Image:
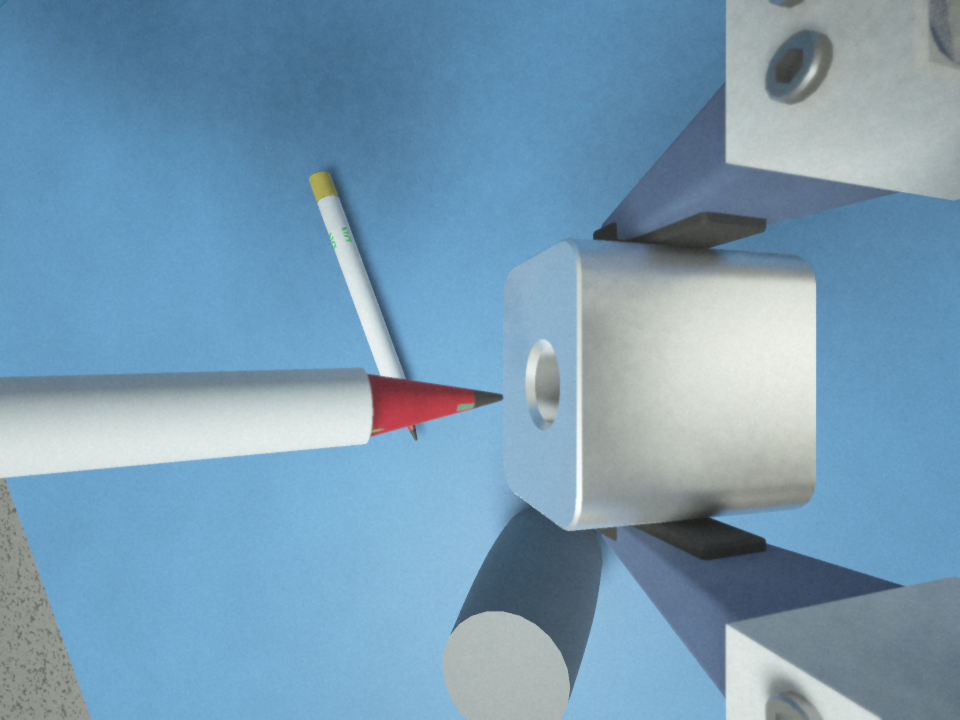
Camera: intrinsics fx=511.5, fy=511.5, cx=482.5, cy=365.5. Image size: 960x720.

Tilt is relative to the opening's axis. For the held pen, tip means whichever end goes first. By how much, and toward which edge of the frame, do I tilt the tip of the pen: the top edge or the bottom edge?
2° toward the bottom edge
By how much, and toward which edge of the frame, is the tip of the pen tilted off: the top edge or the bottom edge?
2° toward the top edge
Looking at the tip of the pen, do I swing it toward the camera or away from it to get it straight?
Toward
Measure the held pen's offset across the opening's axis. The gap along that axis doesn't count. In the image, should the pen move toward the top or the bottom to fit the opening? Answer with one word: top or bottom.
top
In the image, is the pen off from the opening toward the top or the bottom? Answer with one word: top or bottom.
bottom
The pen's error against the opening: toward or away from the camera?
Away
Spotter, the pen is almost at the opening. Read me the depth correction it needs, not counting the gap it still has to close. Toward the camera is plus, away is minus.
+1.0 mm
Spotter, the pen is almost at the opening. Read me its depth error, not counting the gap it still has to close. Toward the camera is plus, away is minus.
-1.0 mm
